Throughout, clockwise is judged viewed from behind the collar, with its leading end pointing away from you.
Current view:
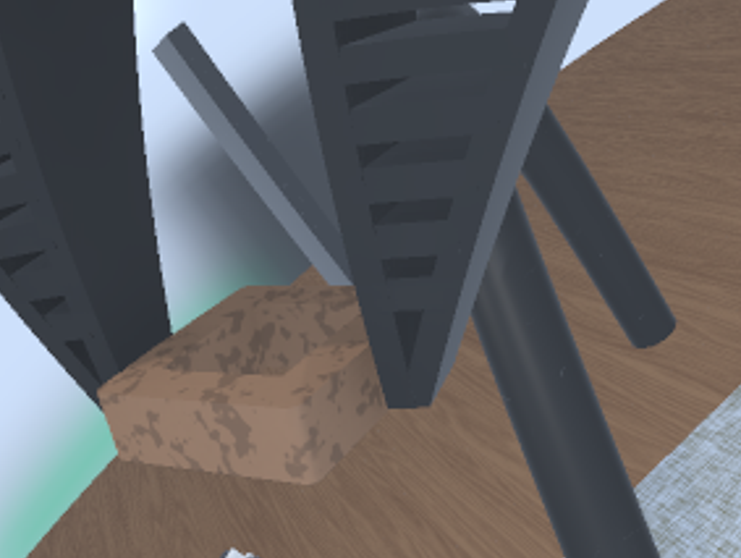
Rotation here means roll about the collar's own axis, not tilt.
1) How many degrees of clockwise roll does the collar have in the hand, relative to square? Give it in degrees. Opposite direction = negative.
12
